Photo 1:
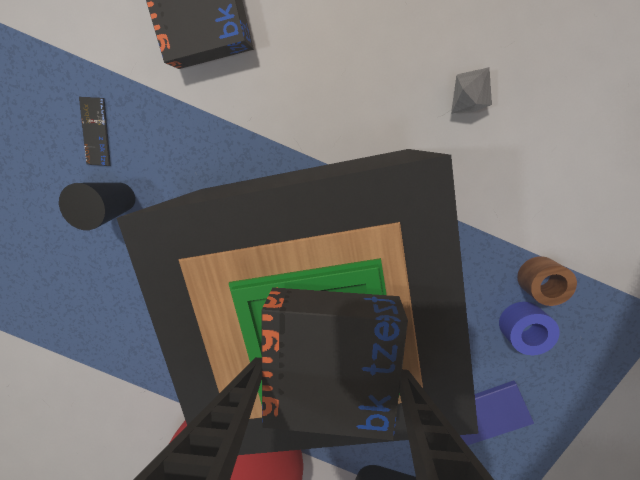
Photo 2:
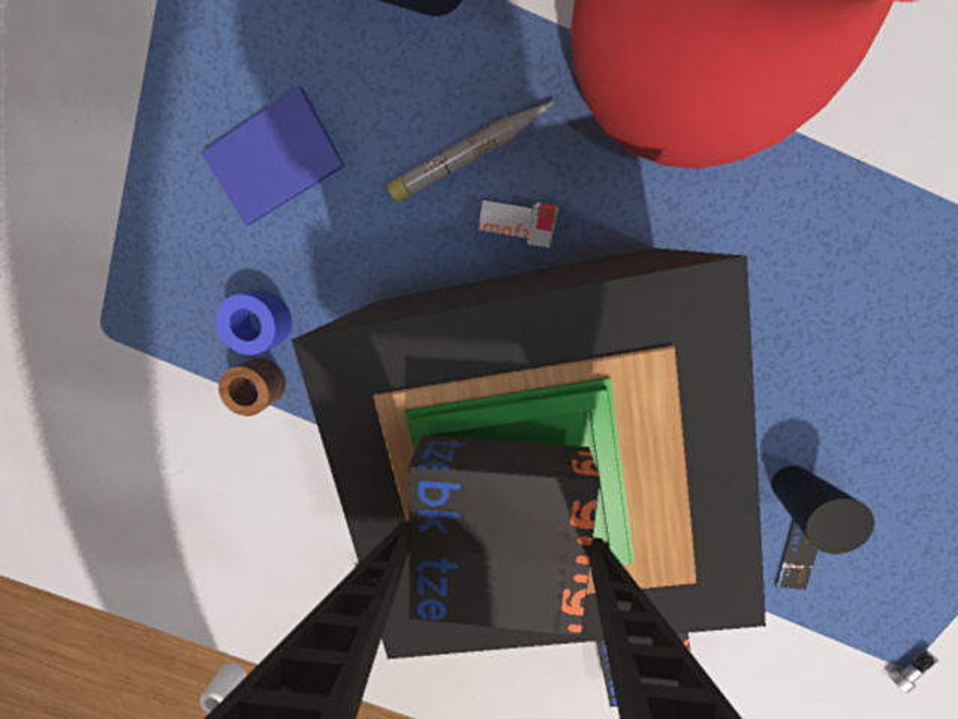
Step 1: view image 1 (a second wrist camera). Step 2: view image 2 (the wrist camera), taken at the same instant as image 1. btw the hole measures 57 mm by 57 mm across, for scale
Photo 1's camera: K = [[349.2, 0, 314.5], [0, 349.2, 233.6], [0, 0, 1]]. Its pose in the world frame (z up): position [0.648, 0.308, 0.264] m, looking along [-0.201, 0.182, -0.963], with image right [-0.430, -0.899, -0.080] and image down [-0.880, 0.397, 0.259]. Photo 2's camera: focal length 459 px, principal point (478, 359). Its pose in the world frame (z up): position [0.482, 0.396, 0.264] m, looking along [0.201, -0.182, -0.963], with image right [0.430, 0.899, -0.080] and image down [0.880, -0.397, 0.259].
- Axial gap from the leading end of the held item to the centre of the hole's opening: 6.4 mm
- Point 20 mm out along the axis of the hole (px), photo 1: (313, 371)
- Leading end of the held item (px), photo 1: (331, 346)
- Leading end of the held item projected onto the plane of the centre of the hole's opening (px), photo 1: (332, 339)
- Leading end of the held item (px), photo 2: (500, 512)
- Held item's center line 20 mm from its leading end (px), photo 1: (330, 374)
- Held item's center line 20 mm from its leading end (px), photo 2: (498, 549)
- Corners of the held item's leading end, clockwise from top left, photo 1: (272, 286), (399, 295), (387, 402), (271, 392)

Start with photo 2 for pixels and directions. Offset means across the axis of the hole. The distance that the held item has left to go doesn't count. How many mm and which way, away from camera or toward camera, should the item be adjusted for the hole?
3.8 mm toward the camera.
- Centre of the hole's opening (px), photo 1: (316, 345)
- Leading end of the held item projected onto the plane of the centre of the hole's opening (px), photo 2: (501, 502)
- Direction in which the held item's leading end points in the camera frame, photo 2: [0.08, -0.26, 0.96]

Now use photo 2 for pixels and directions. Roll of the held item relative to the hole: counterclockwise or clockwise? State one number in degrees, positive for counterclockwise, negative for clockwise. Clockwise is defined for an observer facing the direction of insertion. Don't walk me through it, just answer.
-13

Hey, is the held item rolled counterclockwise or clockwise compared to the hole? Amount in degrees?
Clockwise, 13 degrees
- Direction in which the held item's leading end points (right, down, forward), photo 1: [0.08, -0.26, 0.96]
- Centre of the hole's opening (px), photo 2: (522, 494)

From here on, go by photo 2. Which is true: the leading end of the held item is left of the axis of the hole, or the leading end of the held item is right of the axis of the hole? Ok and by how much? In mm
Left, 7.6 mm

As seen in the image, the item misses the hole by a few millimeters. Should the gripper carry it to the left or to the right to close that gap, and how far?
To the right, 7.6 mm

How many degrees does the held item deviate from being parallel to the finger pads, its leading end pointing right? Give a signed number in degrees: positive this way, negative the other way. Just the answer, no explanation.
0
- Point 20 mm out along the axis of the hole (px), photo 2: (523, 527)
